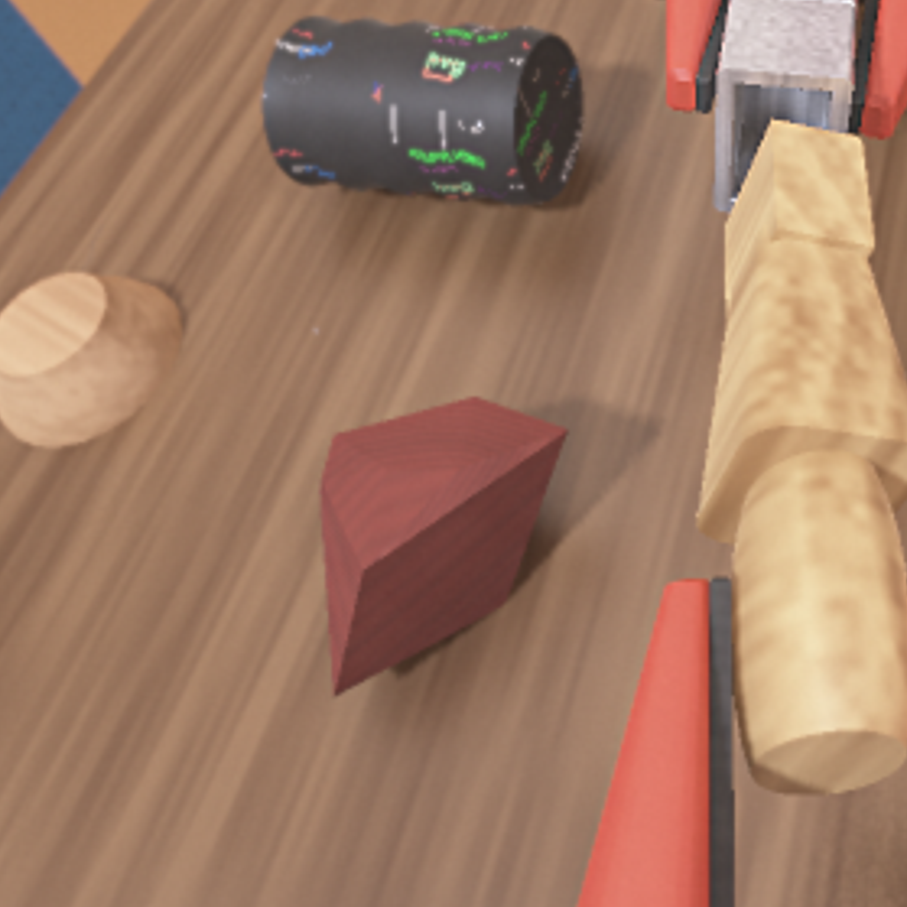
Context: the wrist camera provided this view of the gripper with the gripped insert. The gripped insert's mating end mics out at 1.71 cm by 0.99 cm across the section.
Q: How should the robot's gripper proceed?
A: Swing the gripped insert's rear end 6° to the left and 2° toward the viewer, pivoting on its leading end. Twist it 15° anticlockwise, as seen from its rear end. Shift the gripped insert 1.5 mm to the left and 1.3 mm toward the viewer. Then slide it straight in.

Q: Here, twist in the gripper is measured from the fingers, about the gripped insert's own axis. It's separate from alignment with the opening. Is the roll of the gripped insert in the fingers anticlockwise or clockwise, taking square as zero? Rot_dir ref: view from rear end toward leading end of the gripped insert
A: clockwise

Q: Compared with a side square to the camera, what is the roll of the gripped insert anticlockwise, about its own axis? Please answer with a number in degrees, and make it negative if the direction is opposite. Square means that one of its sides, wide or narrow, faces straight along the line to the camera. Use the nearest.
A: -21
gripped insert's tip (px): [790, 179]
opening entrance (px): [779, 149]
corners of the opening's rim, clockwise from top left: [735, 84], [832, 92], [819, 208], [731, 200]
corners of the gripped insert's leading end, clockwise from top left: [772, 118], [857, 136], [806, 233], [728, 218]
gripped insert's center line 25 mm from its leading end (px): [802, 372]
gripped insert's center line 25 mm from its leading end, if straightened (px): [772, 365]
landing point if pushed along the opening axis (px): [792, 158]
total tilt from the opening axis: 7°
